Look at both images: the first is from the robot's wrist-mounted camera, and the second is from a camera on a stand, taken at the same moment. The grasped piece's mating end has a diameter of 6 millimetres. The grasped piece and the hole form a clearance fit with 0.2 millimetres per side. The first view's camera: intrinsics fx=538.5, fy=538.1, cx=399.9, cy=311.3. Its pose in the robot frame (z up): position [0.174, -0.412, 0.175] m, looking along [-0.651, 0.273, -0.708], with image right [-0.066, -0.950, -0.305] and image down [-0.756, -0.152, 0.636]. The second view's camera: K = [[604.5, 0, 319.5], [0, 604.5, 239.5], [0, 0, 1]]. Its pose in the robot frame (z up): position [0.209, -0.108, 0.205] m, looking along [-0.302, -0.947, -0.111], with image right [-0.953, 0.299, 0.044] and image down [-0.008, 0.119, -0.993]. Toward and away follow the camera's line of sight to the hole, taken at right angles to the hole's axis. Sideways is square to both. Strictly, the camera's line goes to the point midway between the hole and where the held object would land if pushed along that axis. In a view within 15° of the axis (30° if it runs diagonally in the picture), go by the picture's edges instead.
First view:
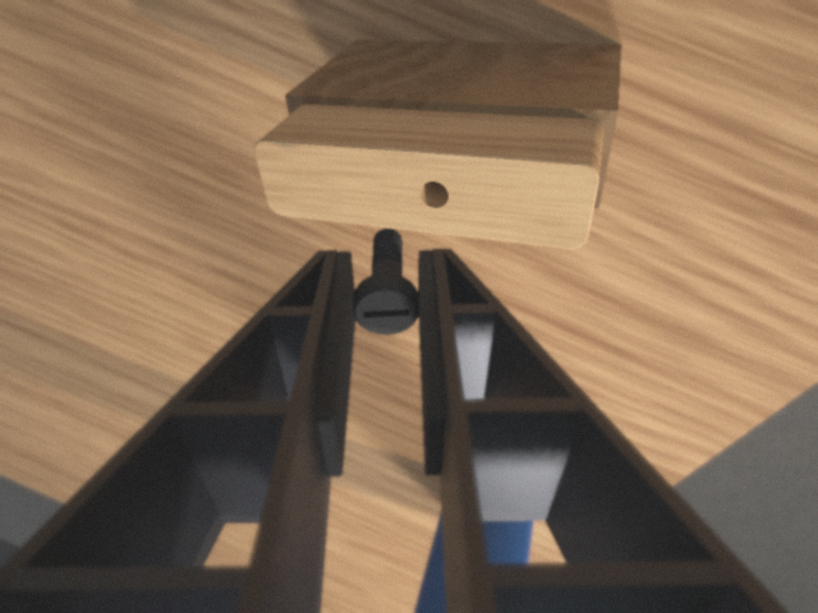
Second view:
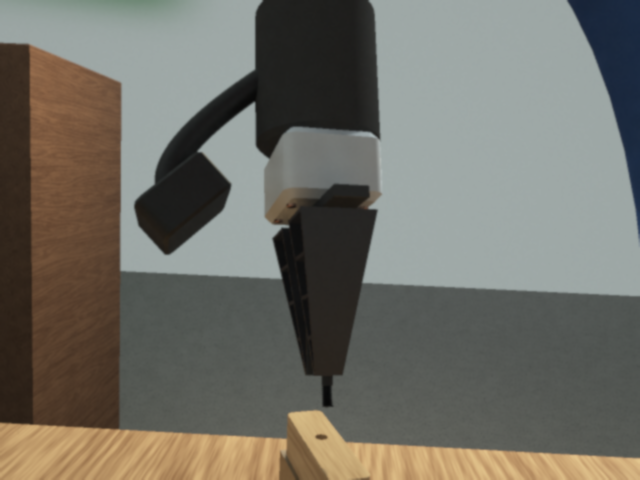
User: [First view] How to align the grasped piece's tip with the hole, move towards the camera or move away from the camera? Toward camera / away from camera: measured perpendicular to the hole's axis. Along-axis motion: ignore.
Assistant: Towards

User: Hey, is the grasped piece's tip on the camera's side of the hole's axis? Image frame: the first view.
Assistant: No

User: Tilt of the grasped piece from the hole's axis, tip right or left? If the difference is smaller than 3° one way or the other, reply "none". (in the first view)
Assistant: Left

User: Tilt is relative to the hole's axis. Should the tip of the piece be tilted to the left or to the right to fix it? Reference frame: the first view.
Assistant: The tip should be tilted to the right.
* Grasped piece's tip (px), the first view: (387, 239)
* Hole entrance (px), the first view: (434, 194)
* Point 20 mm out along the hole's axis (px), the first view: (407, 245)
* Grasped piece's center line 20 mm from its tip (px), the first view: (386, 306)
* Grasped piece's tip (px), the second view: (327, 406)
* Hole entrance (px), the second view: (321, 437)
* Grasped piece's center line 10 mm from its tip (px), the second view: (327, 385)
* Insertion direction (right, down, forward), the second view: [-0.04, 0.99, 0.11]
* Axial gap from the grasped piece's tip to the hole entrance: 18 mm
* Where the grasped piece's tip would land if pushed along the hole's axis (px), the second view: (326, 441)
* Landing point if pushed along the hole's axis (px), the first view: (413, 197)
